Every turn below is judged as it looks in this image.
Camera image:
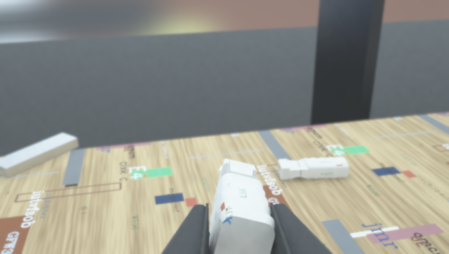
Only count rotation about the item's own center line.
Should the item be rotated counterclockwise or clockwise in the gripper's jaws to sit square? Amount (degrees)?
15° counterclockwise
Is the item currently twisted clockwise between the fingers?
yes
